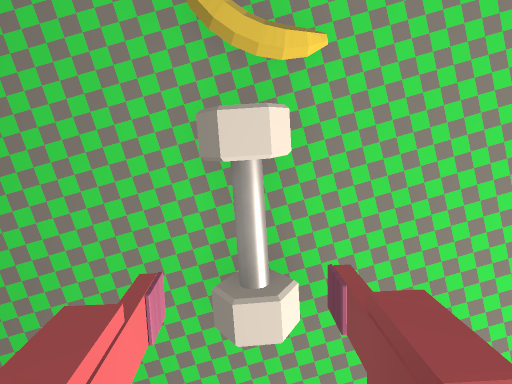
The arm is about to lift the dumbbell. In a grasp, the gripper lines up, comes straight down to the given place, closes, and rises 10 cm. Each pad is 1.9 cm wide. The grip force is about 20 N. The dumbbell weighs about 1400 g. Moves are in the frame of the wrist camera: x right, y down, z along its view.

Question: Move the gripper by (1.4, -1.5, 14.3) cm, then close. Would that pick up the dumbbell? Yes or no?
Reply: Yes

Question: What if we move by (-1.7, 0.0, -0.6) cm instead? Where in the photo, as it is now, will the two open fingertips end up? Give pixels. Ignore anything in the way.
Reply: (116, 297) and (287, 289)

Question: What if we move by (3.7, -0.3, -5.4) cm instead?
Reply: (251, 335) and (497, 322)

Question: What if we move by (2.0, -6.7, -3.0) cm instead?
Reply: (201, 118) and (402, 112)
